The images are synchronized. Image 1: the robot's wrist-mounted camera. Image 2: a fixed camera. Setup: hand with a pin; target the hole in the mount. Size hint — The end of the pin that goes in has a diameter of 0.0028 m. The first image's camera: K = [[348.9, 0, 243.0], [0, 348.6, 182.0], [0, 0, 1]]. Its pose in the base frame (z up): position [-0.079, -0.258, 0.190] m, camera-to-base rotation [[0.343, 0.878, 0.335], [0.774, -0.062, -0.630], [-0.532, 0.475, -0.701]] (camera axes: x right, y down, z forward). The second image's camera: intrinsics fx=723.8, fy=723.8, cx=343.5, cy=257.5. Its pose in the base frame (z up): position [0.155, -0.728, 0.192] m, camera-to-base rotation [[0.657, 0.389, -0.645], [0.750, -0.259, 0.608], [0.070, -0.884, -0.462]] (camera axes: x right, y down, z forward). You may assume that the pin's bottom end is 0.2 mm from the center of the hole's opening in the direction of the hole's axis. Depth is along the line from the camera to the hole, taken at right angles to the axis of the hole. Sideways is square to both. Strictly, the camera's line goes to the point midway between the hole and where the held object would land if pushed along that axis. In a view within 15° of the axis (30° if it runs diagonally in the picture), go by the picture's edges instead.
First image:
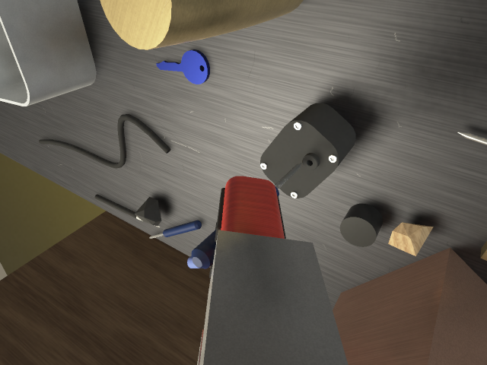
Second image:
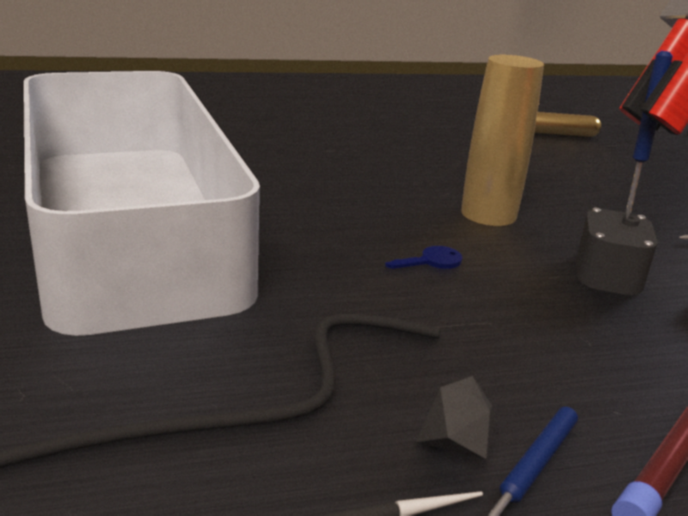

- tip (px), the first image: (301, 163)
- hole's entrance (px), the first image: (309, 163)
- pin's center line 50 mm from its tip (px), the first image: (256, 206)
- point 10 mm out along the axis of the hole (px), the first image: (301, 171)
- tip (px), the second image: (626, 219)
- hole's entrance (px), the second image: (631, 217)
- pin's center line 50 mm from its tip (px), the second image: (646, 132)
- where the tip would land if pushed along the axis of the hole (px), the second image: (626, 219)
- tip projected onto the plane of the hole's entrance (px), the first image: (301, 163)
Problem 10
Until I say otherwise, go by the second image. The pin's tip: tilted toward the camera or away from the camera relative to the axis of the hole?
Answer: toward
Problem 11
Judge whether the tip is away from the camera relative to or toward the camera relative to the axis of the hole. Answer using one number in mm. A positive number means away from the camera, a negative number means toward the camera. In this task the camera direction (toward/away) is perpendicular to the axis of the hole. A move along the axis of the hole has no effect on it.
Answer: -4
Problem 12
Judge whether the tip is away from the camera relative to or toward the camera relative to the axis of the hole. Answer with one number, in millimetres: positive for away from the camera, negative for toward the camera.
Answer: -4
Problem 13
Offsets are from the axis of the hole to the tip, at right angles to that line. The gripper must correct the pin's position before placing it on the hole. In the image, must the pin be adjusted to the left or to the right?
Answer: To the right
